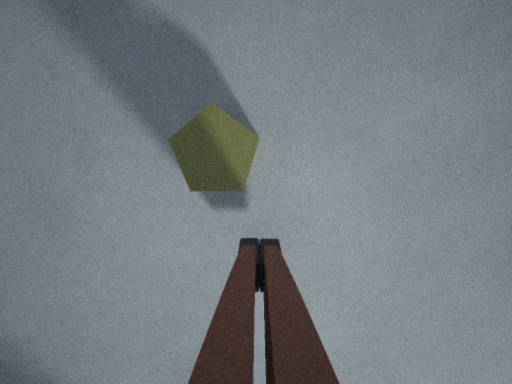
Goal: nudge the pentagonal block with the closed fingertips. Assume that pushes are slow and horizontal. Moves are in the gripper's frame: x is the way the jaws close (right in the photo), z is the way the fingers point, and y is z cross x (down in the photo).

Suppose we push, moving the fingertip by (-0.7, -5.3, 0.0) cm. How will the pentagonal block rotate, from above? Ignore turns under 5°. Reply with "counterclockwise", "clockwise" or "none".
counterclockwise
